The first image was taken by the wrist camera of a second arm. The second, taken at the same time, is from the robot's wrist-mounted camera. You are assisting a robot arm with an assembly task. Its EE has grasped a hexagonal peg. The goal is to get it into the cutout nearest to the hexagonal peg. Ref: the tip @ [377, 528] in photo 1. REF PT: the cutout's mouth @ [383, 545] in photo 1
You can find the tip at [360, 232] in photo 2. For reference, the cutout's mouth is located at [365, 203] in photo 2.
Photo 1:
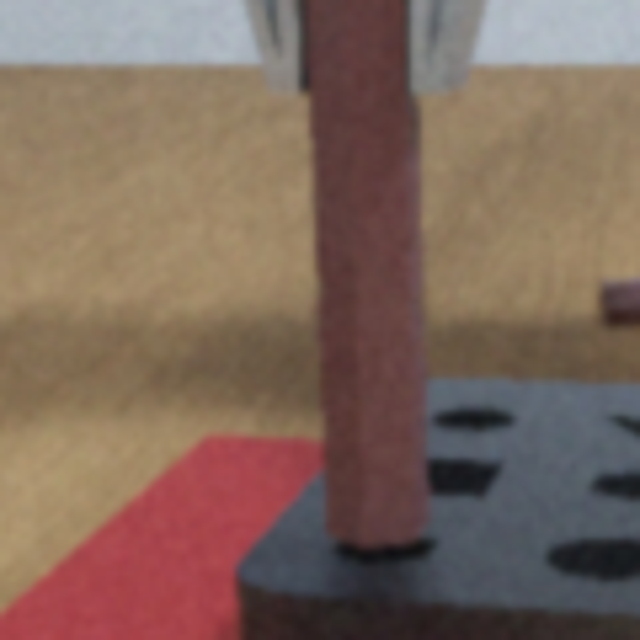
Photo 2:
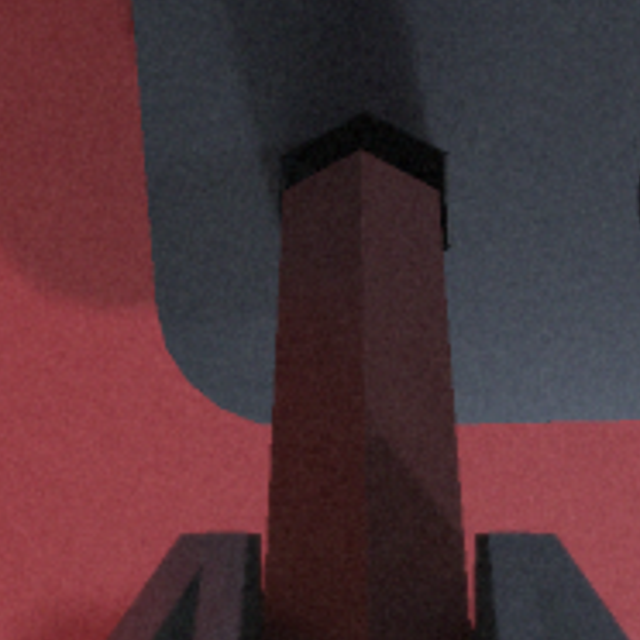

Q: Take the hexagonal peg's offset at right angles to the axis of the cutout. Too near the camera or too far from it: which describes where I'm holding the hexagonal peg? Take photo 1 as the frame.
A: Too near the camera.

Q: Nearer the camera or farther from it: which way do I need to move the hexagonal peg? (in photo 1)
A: Farther from it.

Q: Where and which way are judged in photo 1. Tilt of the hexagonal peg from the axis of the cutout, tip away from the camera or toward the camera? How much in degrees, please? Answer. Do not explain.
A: Away, 2 deg

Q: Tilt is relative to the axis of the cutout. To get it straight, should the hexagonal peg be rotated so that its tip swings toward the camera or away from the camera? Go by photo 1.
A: Toward the camera

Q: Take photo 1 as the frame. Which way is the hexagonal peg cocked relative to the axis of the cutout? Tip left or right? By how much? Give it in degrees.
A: Right, 1 deg

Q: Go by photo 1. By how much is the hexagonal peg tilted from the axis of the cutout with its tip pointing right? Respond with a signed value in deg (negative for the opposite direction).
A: 1

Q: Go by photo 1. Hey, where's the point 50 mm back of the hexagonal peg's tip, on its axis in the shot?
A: [366, 142]

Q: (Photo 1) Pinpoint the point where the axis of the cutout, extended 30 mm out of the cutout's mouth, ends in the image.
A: [379, 319]

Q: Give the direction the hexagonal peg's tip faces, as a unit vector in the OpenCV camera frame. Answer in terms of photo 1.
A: [0.02, 0.95, 0.32]

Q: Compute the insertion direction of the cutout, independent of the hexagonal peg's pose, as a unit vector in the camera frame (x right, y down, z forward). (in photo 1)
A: [0.01, 0.96, 0.29]

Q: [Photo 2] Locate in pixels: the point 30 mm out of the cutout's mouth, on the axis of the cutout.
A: [368, 379]

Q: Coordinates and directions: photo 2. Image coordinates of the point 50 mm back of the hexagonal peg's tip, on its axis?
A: [365, 599]

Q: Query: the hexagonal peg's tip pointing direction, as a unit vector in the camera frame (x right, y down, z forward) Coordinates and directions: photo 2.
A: [-0.01, -0.58, 0.81]

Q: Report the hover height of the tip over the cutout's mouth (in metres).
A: 0.0027 m

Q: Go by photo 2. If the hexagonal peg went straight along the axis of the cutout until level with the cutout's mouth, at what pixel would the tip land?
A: [360, 218]

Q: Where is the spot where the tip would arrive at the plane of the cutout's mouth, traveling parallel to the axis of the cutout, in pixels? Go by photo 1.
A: [378, 548]
